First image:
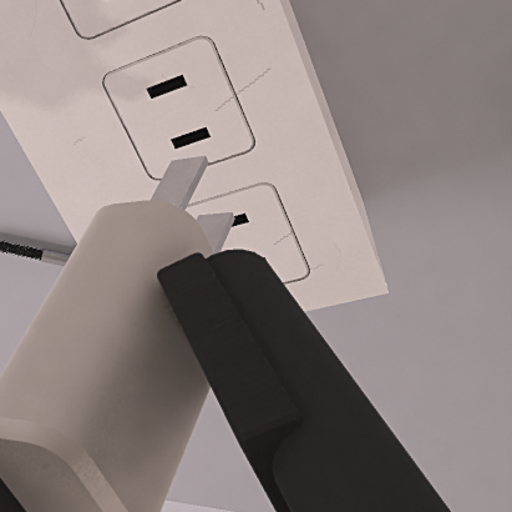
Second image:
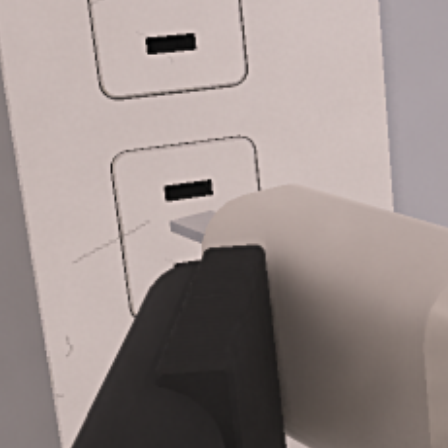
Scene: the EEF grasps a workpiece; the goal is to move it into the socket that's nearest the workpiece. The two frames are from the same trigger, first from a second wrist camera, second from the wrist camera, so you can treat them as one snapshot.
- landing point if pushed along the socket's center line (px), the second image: (166, 217)
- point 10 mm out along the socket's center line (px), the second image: (204, 246)

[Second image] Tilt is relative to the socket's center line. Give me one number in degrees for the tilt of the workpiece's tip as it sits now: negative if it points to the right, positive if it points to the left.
+19°
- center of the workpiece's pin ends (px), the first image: (204, 188)

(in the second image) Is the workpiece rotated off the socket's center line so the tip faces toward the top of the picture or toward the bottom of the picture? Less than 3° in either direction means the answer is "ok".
ok
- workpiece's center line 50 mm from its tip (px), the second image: (422, 360)

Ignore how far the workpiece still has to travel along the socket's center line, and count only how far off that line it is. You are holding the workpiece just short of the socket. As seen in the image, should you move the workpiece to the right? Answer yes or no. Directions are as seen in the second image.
Yes
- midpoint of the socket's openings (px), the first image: (178, 112)

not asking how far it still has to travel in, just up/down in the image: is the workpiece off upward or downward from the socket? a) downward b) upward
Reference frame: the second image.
b

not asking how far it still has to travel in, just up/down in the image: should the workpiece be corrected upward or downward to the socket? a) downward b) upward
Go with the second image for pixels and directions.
a
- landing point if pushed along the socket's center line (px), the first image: (202, 116)
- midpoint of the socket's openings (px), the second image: (193, 229)
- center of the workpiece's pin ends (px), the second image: (195, 264)

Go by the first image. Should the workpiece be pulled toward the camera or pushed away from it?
pulled

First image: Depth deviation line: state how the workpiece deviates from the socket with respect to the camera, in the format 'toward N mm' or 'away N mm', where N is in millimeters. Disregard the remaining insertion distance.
away 1 mm
